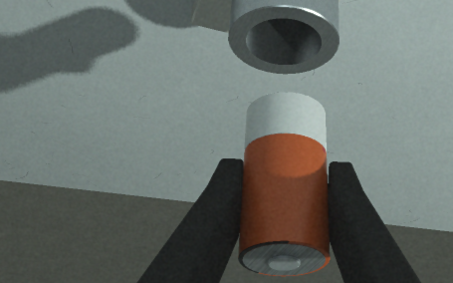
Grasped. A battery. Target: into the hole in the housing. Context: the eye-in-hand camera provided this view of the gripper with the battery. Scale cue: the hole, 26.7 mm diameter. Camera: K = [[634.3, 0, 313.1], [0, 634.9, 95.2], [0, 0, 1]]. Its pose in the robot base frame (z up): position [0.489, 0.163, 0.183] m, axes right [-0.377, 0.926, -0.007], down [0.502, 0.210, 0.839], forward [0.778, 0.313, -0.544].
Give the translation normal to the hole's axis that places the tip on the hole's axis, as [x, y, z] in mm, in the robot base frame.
[-0.7, -2.0, 0.0]

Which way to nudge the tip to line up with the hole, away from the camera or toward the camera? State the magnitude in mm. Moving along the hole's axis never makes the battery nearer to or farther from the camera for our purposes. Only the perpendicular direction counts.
toward, 1.3 mm

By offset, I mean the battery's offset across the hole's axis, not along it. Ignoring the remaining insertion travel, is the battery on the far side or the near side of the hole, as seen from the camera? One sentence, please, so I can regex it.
It is on the far side.

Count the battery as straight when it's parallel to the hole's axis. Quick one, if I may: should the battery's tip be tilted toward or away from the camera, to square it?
Toward

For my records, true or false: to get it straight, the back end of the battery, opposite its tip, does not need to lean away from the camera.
False

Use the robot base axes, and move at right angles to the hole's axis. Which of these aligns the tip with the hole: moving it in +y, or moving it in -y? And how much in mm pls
-y, 2.0 mm

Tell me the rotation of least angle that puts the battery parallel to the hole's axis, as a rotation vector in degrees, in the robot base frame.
[0, 3, 0]
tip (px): [285, 114]
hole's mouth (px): [283, 42]
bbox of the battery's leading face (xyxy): [246, 91, 325, 135]
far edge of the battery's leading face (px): [285, 135]
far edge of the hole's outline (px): [283, 64]
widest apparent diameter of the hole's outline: 76 px
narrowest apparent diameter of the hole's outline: 46 px
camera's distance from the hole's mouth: 22.4 cm
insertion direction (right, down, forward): [0.01, -0.84, 0.54]
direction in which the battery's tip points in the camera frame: [-0.02, -0.81, 0.59]
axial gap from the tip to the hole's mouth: 28.6 mm
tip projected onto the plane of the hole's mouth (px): [288, 45]
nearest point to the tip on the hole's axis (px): [281, 112]
